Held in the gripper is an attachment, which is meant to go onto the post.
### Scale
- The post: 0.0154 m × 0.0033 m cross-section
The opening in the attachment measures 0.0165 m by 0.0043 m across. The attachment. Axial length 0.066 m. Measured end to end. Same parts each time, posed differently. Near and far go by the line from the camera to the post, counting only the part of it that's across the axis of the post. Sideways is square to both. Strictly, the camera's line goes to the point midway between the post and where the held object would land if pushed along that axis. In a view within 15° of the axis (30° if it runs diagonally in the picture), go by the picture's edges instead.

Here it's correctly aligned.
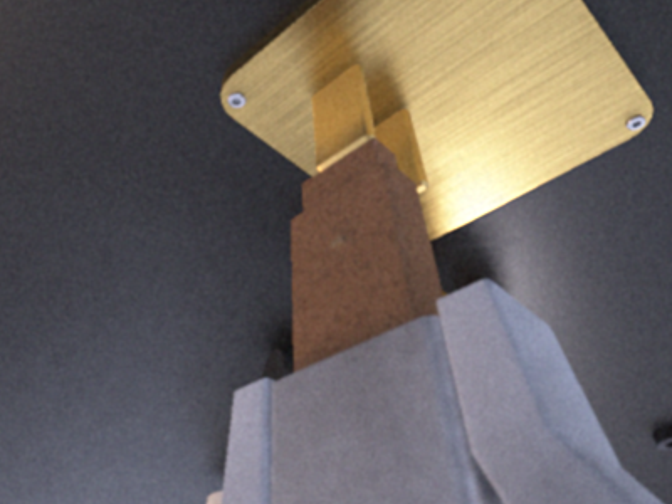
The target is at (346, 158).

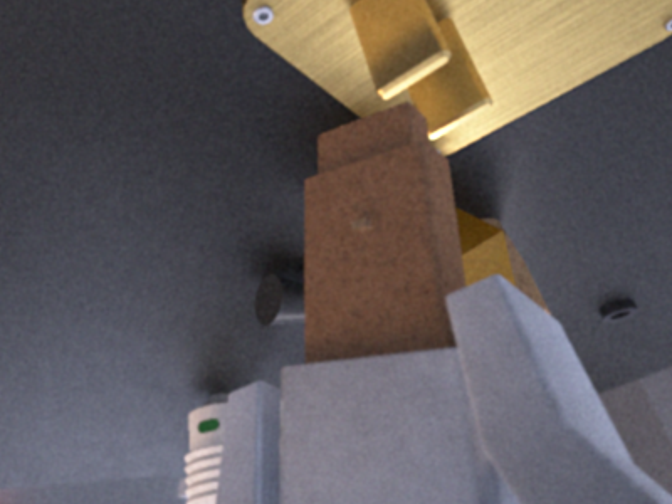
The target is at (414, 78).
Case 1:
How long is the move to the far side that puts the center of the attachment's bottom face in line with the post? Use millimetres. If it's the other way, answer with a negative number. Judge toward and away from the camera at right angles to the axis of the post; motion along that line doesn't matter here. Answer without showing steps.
-3

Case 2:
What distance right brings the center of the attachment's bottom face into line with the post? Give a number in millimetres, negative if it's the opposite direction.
+10

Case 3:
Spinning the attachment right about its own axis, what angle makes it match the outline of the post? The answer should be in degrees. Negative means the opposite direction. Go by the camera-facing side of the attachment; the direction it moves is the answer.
-1

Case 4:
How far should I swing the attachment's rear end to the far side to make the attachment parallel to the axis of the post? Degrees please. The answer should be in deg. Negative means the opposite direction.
-3
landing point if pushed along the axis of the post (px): (365, 108)

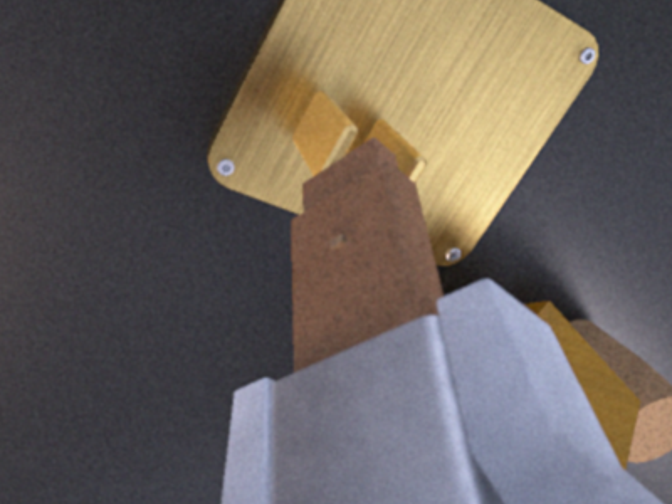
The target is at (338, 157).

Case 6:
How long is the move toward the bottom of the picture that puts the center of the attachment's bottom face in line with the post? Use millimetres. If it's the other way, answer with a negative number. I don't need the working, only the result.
0

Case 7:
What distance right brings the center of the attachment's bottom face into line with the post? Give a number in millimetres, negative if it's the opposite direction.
0

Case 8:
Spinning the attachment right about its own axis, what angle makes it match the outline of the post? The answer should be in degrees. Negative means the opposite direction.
-16

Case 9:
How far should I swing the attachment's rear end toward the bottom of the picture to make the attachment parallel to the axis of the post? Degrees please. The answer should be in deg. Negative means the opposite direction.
-20
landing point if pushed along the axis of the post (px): (338, 156)

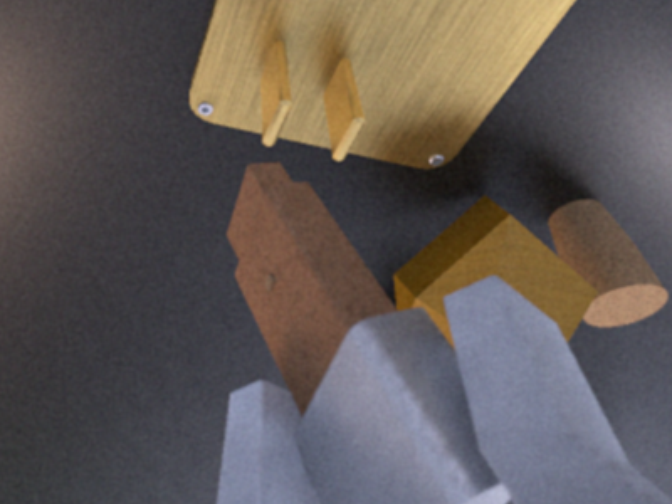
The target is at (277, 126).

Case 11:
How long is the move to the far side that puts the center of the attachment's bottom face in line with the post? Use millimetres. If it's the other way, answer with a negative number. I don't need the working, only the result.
+3

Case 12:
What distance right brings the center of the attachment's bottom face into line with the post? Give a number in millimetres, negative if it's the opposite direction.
+6

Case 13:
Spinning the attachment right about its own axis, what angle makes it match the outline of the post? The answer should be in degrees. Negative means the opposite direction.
+1

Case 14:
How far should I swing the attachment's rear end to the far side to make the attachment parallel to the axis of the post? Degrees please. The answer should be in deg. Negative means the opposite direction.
+3
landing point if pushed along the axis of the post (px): (251, 119)
